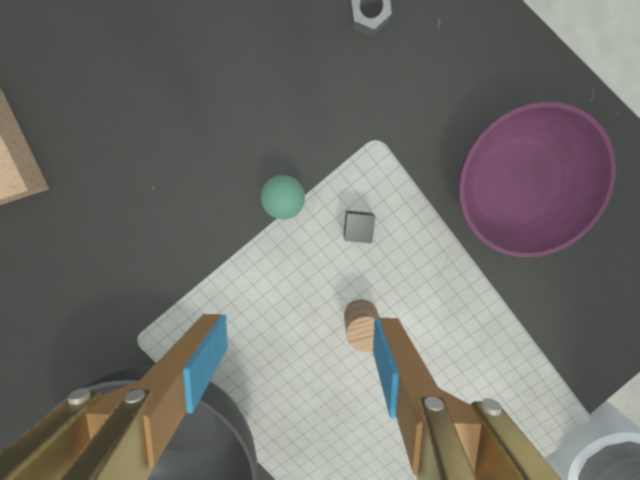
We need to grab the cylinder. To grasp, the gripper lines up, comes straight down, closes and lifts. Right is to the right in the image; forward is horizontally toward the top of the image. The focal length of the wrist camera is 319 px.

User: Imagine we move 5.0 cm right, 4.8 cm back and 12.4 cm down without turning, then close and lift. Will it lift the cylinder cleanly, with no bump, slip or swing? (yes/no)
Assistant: yes
